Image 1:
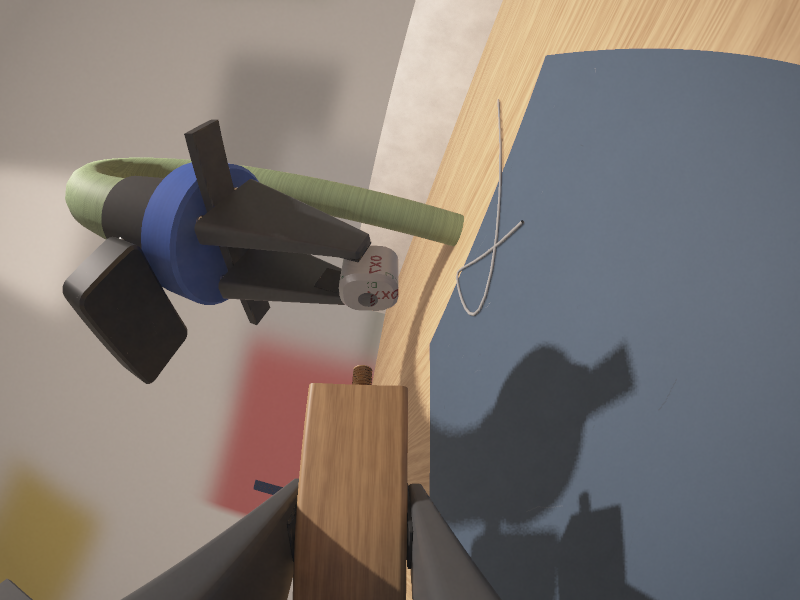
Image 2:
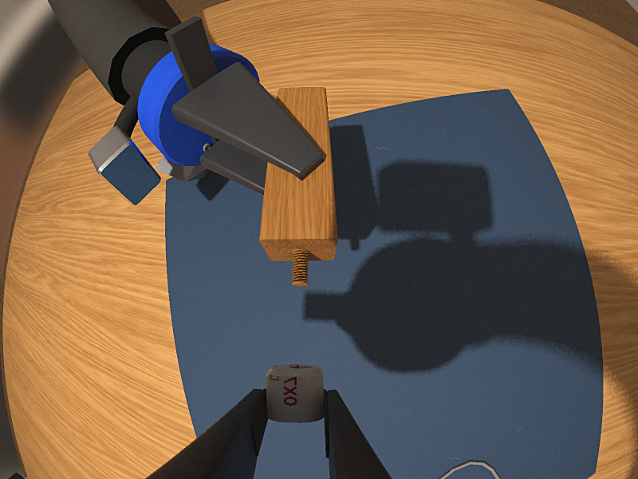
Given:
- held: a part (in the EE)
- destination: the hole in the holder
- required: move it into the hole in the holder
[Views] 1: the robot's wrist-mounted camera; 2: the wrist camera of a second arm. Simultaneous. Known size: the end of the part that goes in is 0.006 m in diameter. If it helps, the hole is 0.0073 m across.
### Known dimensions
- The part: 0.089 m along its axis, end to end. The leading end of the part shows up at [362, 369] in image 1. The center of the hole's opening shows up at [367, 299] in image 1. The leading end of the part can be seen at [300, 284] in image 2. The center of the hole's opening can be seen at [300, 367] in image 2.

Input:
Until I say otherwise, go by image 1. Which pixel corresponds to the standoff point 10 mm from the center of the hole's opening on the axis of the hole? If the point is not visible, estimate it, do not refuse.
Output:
[366, 321]

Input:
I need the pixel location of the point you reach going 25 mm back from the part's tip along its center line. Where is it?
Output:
[358, 447]

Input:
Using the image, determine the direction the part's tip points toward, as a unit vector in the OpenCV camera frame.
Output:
[-0.01, -0.73, 0.68]

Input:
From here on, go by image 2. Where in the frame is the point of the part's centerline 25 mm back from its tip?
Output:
[300, 219]

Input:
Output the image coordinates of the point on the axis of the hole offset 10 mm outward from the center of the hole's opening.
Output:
[300, 338]

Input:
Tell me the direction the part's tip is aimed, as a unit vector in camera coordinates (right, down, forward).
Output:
[0.02, 0.94, -0.34]

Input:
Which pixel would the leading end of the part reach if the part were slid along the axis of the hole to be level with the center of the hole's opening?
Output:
[300, 367]

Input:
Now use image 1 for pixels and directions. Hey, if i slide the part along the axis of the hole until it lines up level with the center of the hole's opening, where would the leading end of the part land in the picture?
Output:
[367, 299]

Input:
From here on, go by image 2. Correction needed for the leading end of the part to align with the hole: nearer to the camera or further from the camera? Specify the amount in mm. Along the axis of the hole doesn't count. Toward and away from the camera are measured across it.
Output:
0 mm
